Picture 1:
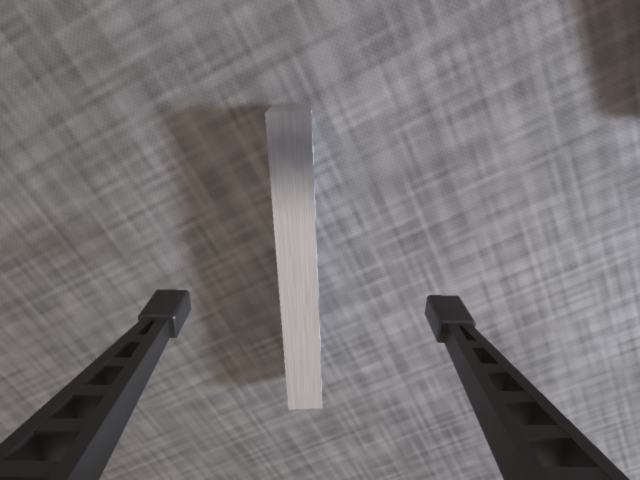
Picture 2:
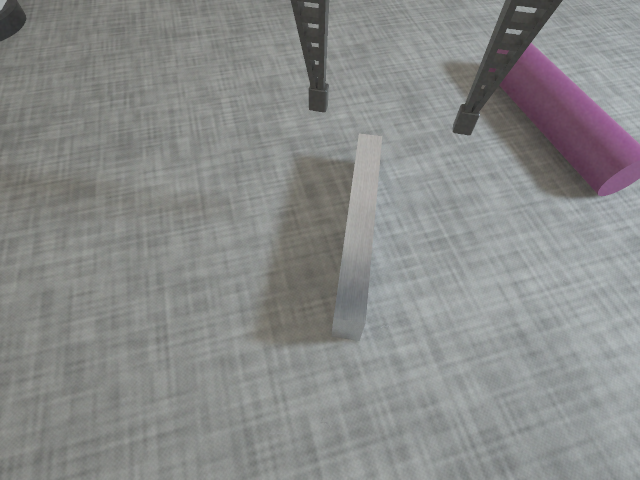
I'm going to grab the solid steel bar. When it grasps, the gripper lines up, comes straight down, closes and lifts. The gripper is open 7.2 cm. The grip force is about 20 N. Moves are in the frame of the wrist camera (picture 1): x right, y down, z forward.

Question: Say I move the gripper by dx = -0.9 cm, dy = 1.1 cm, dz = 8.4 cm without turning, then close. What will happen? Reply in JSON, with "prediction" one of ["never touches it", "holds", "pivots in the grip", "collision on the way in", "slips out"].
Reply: {"prediction": "holds"}

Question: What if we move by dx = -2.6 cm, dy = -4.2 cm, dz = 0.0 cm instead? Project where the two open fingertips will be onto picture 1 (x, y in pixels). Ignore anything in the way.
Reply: (106, 163) and (341, 169)
